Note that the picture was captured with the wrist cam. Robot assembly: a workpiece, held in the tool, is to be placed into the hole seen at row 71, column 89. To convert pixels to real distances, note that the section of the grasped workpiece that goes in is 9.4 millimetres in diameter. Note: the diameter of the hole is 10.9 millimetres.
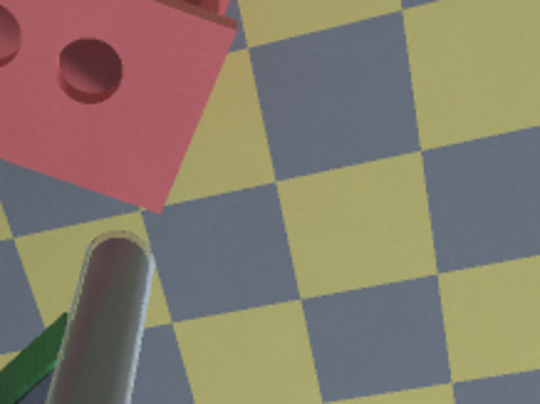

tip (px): (120, 257)
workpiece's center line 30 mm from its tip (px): (90, 391)
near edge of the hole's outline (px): (95, 38)
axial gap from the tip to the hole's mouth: 0.0440 m
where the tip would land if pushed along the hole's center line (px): (143, 124)

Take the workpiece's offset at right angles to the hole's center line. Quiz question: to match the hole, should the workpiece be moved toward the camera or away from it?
Toward it

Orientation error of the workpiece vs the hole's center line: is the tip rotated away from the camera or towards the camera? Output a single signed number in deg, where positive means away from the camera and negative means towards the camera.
-2

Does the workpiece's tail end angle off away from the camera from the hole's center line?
yes

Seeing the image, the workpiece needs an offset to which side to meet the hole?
The left

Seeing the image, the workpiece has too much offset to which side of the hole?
The right
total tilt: 2 deg
